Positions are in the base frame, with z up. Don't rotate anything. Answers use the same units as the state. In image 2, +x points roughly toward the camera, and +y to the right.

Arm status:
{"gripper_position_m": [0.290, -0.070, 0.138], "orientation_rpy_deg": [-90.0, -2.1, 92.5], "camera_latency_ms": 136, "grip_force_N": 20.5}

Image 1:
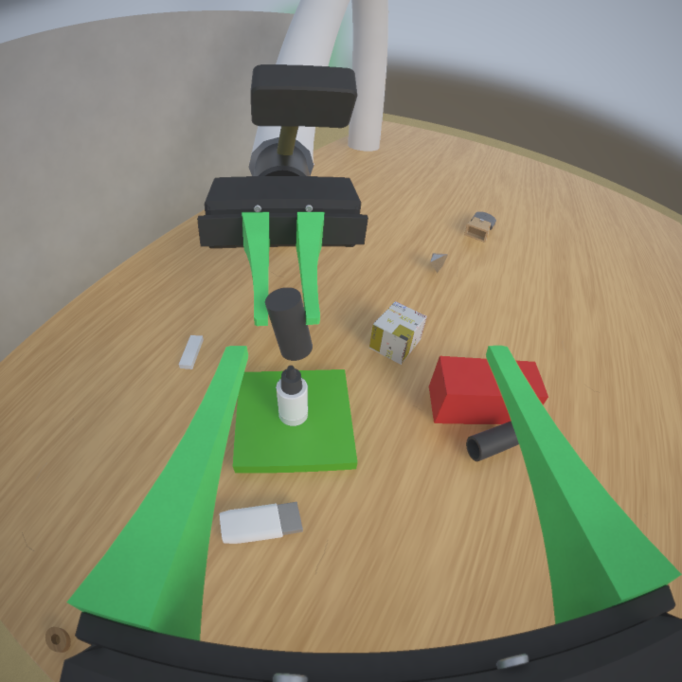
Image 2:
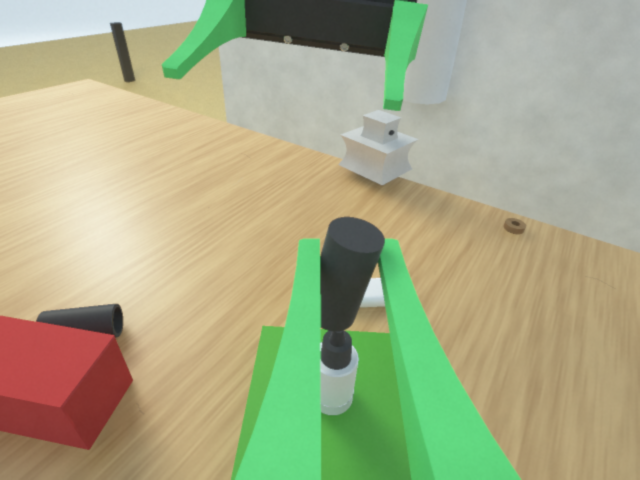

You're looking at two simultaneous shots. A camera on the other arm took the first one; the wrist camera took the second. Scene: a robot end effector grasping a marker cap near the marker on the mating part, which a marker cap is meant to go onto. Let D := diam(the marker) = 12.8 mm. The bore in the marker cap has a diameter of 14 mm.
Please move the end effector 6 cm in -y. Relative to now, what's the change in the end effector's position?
[0.000, -0.060, 0.000]
